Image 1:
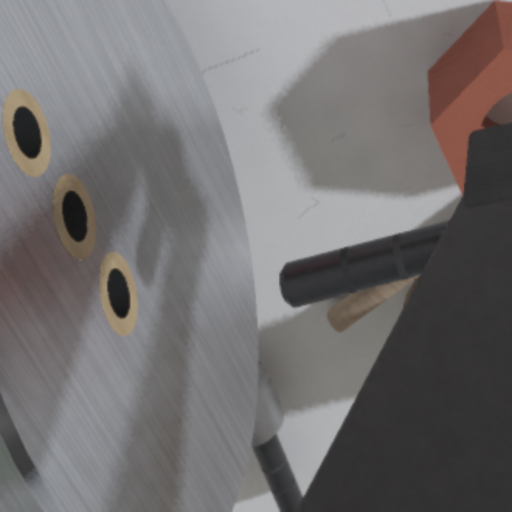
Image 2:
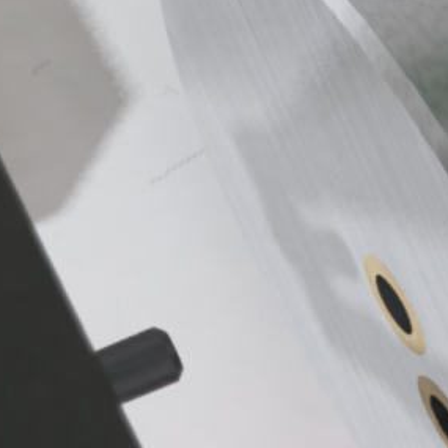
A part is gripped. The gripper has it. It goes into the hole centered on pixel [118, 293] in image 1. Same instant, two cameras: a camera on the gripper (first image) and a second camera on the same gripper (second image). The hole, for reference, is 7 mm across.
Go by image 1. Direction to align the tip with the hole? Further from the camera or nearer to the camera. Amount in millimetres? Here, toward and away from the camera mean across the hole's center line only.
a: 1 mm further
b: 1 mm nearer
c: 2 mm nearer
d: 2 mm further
c
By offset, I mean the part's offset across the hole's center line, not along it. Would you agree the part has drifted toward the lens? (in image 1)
No
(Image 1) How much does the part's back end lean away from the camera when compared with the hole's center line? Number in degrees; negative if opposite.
1
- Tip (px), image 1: (284, 286)
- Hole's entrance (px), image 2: (393, 304)
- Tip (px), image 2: (174, 350)
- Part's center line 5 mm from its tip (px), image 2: (129, 368)
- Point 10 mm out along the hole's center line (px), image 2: (301, 345)
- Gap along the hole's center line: 22 mm
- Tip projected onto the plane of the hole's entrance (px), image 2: (377, 257)
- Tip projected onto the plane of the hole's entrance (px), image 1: (132, 331)
